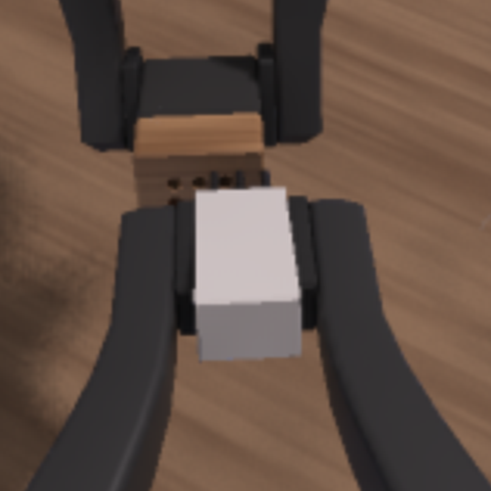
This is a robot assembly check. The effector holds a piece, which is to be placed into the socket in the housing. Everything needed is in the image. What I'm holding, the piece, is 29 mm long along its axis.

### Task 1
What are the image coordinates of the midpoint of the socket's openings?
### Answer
[200, 193]
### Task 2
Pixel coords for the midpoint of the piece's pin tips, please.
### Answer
[239, 185]
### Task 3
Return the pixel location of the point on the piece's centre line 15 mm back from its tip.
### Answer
[244, 251]
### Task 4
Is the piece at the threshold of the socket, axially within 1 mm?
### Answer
yes
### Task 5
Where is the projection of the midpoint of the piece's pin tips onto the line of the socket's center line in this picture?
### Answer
[200, 196]
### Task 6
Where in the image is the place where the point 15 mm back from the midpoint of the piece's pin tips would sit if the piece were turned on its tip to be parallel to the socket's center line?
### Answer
[243, 268]
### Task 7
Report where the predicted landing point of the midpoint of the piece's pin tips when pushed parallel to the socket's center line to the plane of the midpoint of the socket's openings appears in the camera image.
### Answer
[239, 182]
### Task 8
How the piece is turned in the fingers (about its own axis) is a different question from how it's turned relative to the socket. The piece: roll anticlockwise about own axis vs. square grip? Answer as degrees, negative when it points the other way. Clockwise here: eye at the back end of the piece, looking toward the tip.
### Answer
0
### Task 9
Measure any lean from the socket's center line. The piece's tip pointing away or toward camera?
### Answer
away
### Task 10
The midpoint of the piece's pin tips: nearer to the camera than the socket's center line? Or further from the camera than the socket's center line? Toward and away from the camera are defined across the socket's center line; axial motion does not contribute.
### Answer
nearer
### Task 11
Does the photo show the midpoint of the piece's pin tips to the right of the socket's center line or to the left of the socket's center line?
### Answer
right
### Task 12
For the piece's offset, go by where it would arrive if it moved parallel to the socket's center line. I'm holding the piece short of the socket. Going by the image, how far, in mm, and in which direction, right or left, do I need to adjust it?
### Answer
5 mm, left
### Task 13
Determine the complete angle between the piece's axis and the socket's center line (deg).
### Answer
10
